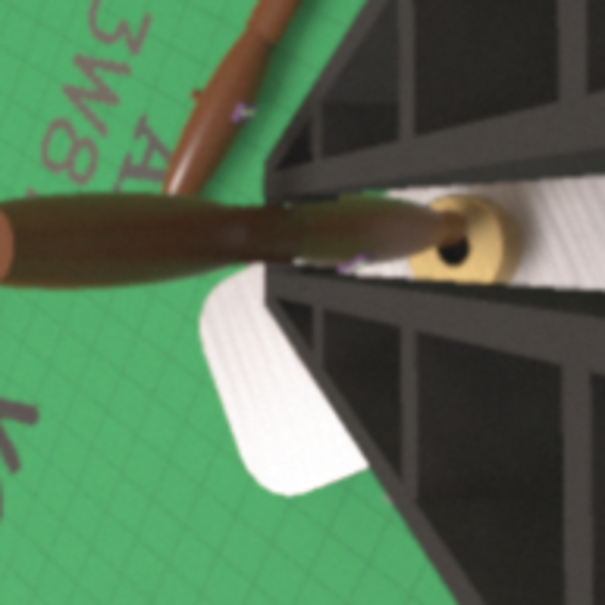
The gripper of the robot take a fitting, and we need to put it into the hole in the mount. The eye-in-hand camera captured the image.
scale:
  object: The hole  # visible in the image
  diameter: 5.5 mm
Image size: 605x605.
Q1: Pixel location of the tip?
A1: [451, 227]
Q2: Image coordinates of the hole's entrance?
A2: [453, 248]
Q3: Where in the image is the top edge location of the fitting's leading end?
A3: [450, 209]
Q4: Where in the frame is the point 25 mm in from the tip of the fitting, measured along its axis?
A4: [350, 230]
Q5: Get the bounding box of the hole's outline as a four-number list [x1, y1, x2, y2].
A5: [435, 228, 471, 267]
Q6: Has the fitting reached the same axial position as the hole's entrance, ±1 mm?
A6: Yes
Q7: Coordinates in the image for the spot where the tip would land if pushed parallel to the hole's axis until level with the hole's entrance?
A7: [452, 227]
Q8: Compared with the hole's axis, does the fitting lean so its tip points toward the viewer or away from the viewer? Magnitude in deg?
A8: Toward, 3 degrees
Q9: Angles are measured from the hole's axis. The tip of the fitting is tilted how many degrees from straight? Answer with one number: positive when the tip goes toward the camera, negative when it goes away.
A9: +3°
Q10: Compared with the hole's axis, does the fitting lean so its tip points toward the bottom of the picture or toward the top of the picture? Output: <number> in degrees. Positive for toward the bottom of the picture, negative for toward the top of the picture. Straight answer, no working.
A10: -1
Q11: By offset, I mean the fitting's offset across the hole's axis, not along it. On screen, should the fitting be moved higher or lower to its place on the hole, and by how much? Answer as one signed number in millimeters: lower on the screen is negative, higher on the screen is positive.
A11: -3.0 mm
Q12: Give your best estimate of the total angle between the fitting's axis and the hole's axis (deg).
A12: 3 degrees
